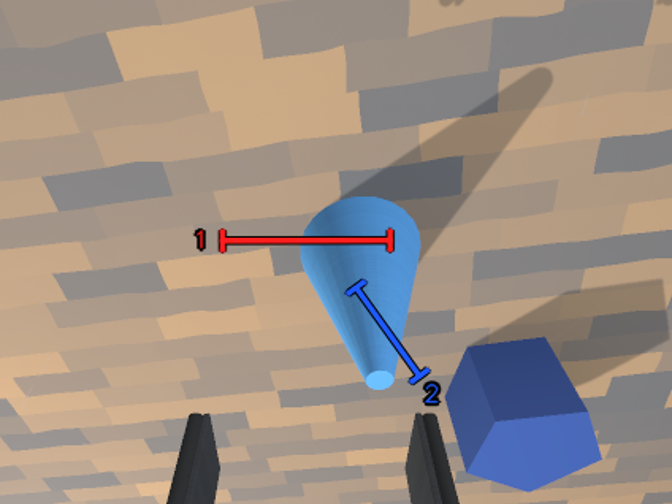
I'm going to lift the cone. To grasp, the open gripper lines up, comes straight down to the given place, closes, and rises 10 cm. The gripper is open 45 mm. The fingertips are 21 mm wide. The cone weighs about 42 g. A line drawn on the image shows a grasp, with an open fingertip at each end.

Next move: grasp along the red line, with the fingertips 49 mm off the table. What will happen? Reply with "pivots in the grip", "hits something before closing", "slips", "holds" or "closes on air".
closes on air
